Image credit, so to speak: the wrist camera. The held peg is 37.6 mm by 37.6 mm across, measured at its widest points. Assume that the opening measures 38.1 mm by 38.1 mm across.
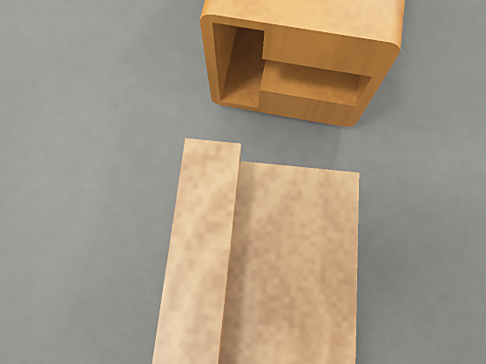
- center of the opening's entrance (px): [289, 80]
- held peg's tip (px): [271, 174]
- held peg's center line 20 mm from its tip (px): [264, 258]
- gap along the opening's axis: 26 mm
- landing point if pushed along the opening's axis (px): [288, 80]
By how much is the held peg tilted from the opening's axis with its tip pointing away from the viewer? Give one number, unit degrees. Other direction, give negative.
-1
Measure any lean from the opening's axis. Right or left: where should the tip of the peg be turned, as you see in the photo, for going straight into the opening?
right
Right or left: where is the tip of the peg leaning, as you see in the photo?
left
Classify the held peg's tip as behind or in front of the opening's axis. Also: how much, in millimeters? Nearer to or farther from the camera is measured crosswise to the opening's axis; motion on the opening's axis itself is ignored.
0 mm
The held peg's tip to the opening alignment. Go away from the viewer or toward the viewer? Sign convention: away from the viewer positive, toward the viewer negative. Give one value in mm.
0
